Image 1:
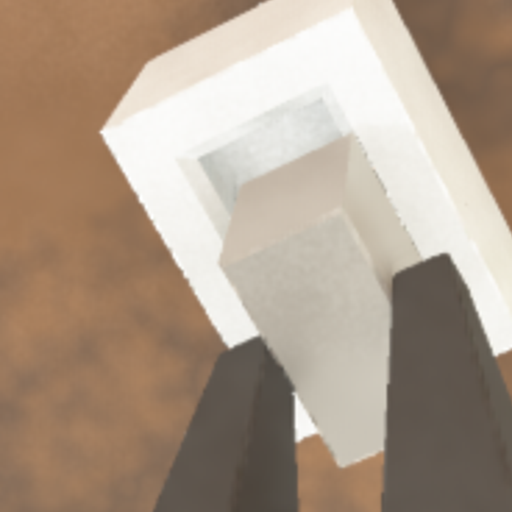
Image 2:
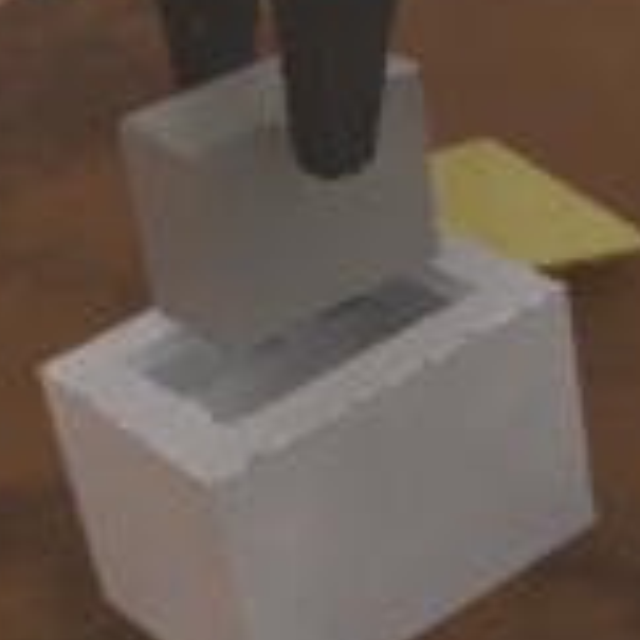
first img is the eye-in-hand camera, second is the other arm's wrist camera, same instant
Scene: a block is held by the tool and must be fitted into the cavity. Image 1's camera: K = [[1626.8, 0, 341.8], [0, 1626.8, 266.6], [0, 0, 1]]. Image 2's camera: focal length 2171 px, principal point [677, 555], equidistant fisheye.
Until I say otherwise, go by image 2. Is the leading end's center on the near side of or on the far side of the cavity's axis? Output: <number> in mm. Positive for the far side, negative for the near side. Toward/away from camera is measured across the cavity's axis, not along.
4.7

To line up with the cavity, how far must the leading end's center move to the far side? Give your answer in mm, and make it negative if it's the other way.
-4.7

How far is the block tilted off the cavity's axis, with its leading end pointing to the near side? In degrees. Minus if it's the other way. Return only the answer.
1.0

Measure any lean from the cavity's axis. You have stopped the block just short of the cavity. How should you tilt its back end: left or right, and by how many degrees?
Left, 1.9°

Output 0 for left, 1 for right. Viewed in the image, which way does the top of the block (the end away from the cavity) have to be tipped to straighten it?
0
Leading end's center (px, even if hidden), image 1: [351, 254]
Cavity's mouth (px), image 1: [316, 240]
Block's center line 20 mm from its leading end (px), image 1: [343, 324]
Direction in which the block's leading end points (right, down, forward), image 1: [0.05, -0.41, 0.91]
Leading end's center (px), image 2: [299, 287]
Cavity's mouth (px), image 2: [299, 324]
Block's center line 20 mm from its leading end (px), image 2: [275, 129]
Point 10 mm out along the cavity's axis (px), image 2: [283, 247]
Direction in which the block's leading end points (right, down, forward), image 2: [0.05, 0.80, 0.59]
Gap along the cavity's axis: 2.1 mm
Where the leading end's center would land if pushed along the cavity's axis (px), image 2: [302, 302]
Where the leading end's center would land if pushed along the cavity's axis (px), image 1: [352, 248]
